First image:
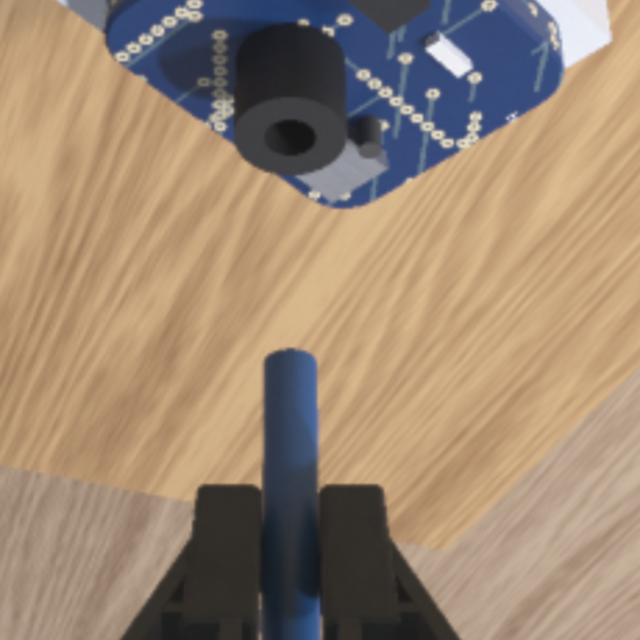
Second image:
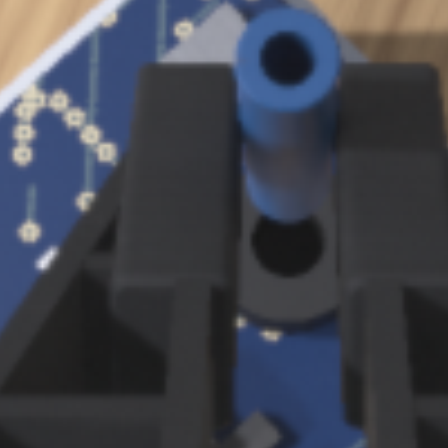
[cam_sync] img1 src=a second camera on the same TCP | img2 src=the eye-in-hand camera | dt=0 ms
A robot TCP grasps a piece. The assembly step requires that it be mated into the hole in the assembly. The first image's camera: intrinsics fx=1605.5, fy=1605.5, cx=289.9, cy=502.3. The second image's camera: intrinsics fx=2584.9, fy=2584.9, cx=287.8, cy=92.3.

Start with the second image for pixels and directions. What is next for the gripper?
It's lined up and straight, so slide it straight in.
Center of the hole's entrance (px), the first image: (290,137)
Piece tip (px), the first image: (290,363)
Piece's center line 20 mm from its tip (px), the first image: (290,508)
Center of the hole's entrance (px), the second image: (288,240)
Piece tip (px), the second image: (288,180)
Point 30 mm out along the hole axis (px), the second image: (288,191)
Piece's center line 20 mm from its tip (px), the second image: (288,137)
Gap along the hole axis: 35.9 mm
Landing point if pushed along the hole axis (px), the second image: (288,240)
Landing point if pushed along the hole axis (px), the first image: (290,137)
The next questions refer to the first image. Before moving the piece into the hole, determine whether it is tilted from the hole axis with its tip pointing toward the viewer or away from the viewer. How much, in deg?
0°
